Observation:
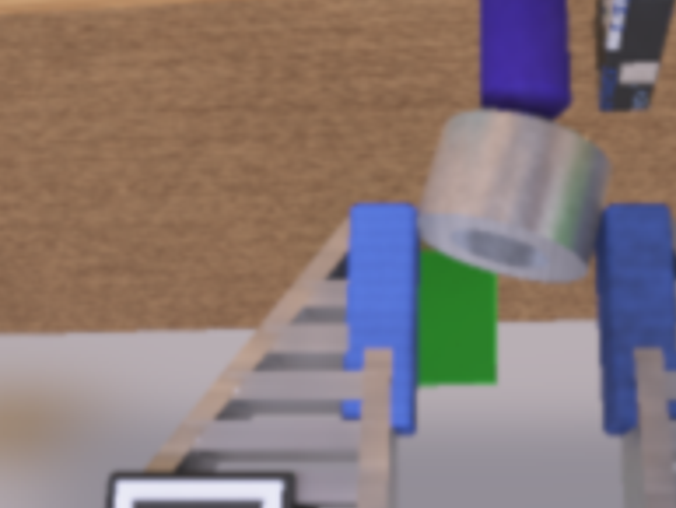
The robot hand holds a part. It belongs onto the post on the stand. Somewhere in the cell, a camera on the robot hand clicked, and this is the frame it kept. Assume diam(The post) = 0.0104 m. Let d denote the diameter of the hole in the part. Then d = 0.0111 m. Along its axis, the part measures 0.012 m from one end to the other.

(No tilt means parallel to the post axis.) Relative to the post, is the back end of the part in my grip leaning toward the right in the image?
No
